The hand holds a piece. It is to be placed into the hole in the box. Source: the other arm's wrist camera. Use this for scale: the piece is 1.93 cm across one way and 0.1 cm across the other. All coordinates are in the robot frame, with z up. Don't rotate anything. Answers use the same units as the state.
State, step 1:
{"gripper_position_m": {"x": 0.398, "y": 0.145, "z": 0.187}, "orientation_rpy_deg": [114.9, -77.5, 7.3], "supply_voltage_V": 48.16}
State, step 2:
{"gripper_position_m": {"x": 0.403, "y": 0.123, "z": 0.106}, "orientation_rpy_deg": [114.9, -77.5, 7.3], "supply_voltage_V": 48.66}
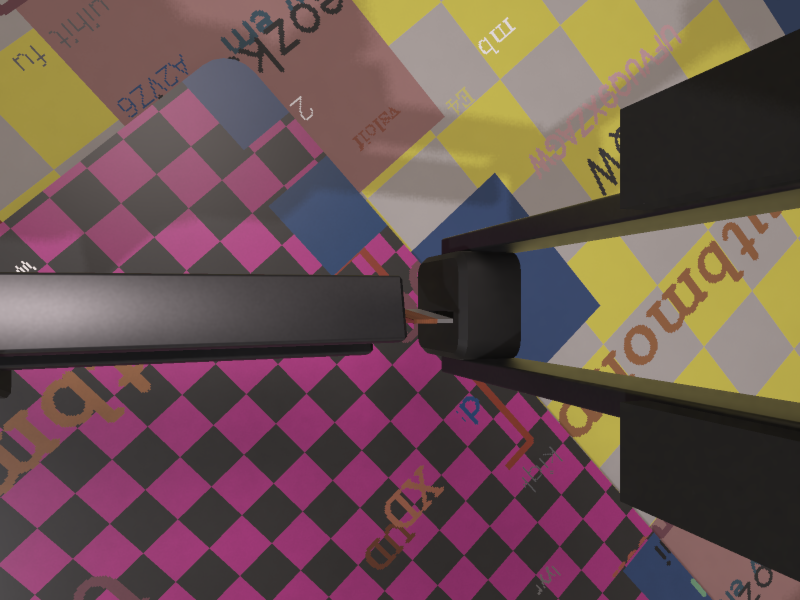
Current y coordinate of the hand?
0.123 m
